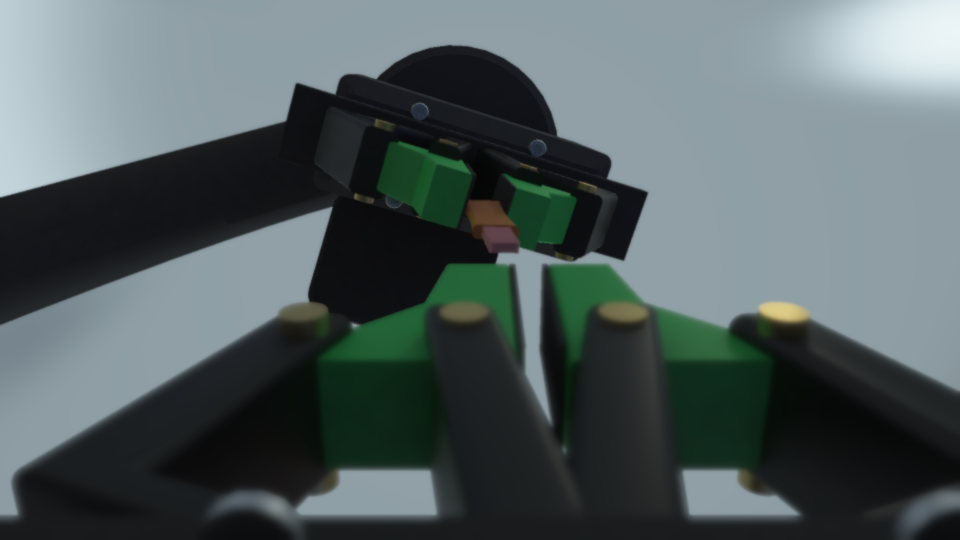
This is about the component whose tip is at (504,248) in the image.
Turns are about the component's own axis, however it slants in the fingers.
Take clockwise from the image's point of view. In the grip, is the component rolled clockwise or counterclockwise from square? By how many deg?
15.2° counterclockwise
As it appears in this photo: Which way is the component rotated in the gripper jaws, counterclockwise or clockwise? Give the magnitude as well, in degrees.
15.2° counterclockwise
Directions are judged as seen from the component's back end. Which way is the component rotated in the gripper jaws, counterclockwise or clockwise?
clockwise
